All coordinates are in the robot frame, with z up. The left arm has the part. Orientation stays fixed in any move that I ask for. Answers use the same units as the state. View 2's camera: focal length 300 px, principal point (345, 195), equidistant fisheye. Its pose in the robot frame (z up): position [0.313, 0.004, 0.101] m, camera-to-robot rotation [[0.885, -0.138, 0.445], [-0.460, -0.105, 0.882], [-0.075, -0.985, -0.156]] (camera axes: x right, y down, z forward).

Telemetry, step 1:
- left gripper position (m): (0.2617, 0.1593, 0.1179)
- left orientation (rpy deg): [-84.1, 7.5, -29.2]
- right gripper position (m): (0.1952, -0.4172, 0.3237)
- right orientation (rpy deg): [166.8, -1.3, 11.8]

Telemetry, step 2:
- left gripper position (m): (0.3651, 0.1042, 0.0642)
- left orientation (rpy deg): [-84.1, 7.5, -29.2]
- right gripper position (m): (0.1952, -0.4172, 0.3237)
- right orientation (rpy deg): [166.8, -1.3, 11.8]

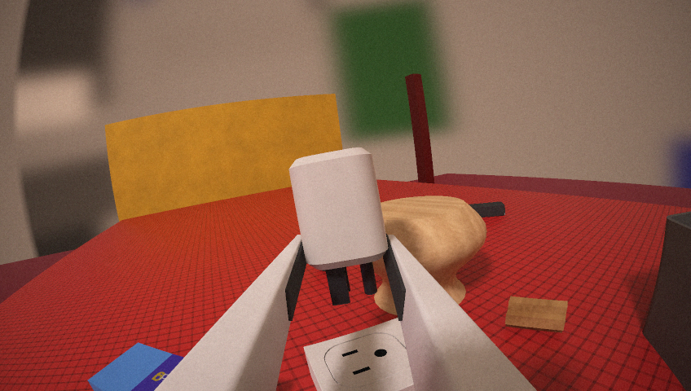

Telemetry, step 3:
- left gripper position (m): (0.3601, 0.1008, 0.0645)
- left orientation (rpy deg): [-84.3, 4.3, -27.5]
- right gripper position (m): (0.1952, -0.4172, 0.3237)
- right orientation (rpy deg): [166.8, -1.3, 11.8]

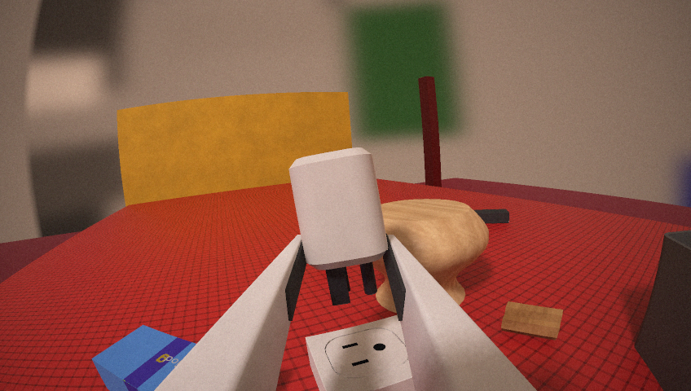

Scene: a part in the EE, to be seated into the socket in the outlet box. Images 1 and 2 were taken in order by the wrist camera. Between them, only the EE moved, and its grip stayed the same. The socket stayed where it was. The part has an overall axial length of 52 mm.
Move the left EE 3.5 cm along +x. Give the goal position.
(0.3951, 0.1008, 0.0645)
